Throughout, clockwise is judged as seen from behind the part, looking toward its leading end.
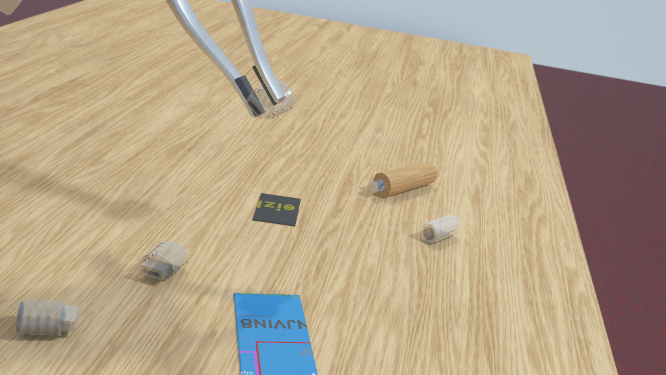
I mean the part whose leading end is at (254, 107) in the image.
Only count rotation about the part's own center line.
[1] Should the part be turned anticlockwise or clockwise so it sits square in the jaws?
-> Anticlockwise
